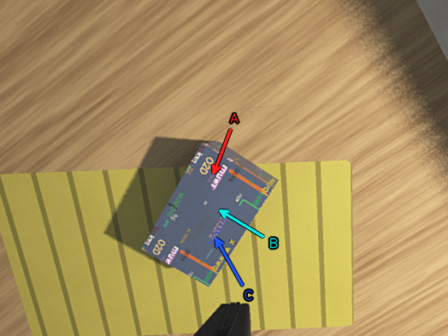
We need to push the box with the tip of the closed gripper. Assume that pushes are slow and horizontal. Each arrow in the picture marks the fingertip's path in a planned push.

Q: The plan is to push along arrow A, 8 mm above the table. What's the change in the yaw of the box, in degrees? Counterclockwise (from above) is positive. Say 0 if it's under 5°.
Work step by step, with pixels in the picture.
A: The push goes from (230, 129) to (213, 172).
In the picture, it goes mostly down.
The center of mass is at (214, 212). Projected to the push's height, it's at (219, 208).
The push's line passes left of the center of mass.
Pushing down, left of the center of mass, turns it counterclockwise.
Answer: 14
